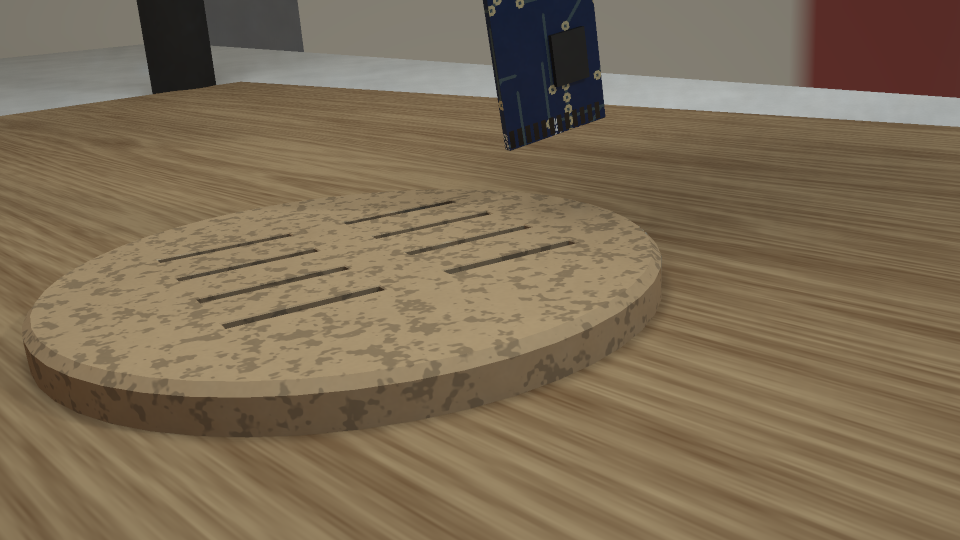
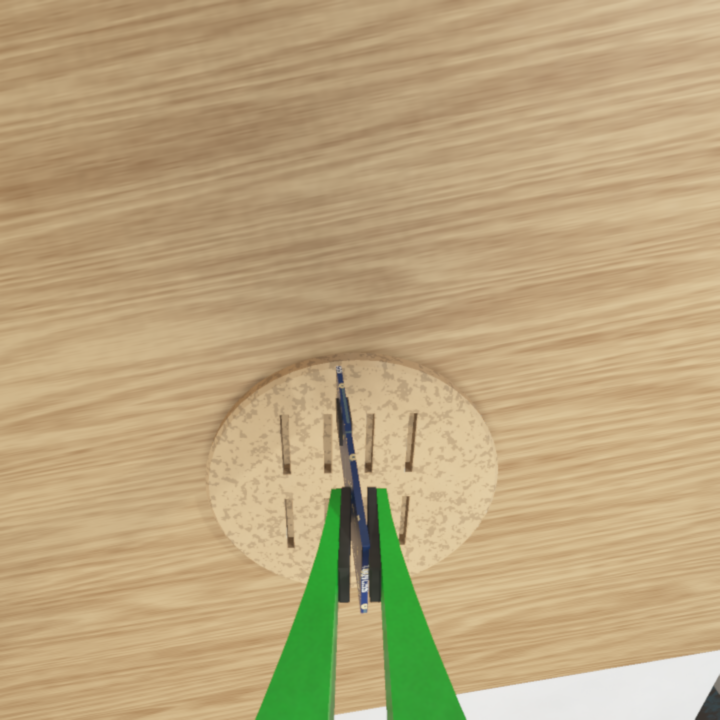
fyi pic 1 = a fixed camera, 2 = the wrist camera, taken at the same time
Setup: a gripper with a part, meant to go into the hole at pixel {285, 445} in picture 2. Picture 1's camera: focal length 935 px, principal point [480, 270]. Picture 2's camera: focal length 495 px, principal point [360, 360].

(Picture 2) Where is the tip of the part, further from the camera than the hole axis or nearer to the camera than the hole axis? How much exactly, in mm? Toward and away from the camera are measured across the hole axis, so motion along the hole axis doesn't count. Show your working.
Picture 2: leading end at [339, 398], hole at [285, 445]
Picture 1: leading end at [556, 133], hole at [401, 211]
Let g be the gap along the axis, d the offset away from picture 2's camera, and s the offset to the right in picture 2
s ≈ 16.8 mm
In picture 2 it looks -15.7 mm out along the axis: 0.61 g + 0.79 d - 0.06 s = -15.7
In picture 1 it looks 13.1 mm out along the axis: 0.97 g - 0.08 d - 0.22 s = 13.1
Solving: g = 14.8 mm, d = -30.1 mm
Final answer: 30.1 mm nearer

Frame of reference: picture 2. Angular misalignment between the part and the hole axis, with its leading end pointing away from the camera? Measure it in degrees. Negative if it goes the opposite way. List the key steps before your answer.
Leading end at [339, 398]
50 mm back along its center line: [359, 540]
If it were straight, that would be at [344, 521]
The difference has a component of 21.6 px further from the camera
At about 3.33 px/mm, that's 21.6 / 3.33 = 6.5 mm
Its tail end leans asin(6.5 / 50) = 7° that way, so its leading end points nearer to the camera
Final answer: -7

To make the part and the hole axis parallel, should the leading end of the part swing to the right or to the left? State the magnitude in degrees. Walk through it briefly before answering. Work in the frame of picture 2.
Leading end at [339, 398]
50 mm back along its center line: [359, 540]
If it were straight, that would be at [344, 521]
The difference has a component of 17.3 px to the right
At about 4.52 px/mm, that's 17.3 / 4.52 = 3.8 mm
Its tail end leans asin(3.8 / 50) = 4° that way, so its leading end points to the left
Final answer: 4° right

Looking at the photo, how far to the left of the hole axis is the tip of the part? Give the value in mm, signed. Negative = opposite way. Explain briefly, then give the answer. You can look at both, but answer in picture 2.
Leading end at [339, 398], hole at [285, 445]
Gap along the axis ≈ 14.7 mm
Pushed straight in, it lands at [338, 375]
Its miss has a component of 49.0 px to the right
Scale that way ≈ 2.92 px/mm
Offset = 49.0 / 2.92 = 16.8 mm
Final answer: -16.8
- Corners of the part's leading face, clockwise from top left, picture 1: [505, 150], [600, 116], [605, 117], [509, 151]
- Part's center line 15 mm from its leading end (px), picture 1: [547, 62]
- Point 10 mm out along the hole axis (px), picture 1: [396, 166]
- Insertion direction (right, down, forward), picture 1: [0.07, 0.95, 0.30]
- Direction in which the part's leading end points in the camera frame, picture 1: [0.15, 0.90, 0.42]
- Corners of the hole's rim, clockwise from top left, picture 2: [279, 415], [287, 415], [290, 474], [283, 474]
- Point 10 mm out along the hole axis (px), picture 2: [283, 464]
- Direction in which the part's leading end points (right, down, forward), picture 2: [-0.12, -0.57, 0.81]
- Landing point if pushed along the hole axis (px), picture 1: [560, 202]

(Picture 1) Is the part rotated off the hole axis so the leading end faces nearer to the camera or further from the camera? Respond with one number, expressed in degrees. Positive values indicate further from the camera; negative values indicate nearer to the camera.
7
